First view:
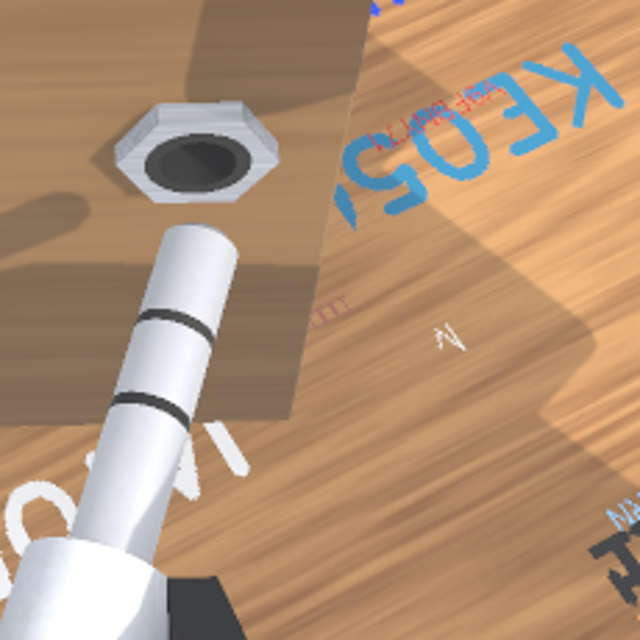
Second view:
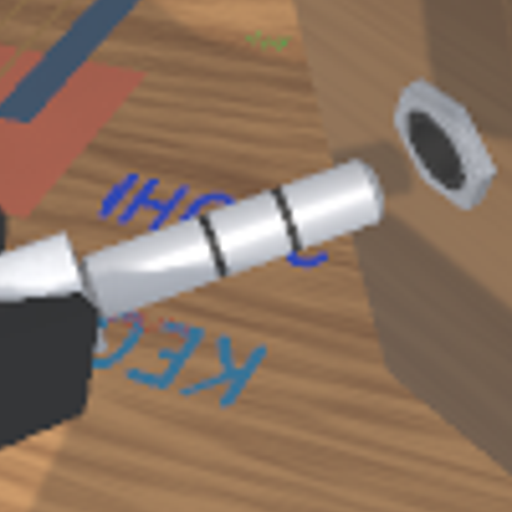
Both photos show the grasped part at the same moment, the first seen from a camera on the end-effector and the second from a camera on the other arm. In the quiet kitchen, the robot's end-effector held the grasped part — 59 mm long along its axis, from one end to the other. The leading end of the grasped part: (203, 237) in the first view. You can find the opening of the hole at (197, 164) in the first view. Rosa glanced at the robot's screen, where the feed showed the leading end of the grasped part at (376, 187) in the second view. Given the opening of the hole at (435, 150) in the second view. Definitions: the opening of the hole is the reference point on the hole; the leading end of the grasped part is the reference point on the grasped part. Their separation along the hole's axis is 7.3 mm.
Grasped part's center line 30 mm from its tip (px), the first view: (102, 576)
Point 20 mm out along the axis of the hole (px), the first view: (215, 376)
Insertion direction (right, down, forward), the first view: [-0.01, -0.78, 0.62]
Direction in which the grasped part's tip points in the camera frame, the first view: [0.30, -0.75, 0.59]
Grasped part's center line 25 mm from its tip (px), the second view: (134, 273)
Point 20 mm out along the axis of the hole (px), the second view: (272, 254)
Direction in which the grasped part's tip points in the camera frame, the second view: [0.90, -0.32, 0.31]
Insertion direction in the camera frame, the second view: [0.71, -0.47, 0.52]
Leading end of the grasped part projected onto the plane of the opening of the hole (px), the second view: (434, 150)
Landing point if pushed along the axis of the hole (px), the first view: (197, 163)
